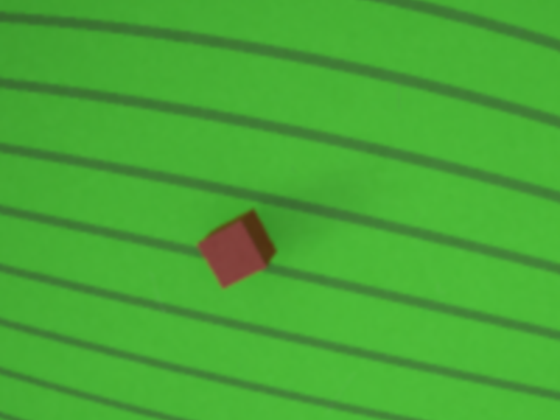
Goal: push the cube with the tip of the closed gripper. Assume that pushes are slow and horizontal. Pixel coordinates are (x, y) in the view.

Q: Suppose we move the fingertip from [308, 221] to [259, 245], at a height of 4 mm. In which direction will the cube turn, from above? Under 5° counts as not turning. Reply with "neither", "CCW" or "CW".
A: CW
